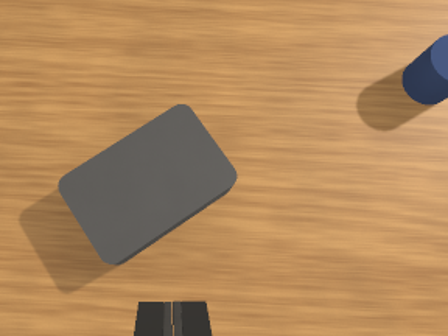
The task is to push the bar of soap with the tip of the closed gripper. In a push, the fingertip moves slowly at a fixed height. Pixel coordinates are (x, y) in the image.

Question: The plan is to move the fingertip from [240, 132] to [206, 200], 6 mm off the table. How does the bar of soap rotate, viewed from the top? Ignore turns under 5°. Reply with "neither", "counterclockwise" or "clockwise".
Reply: clockwise
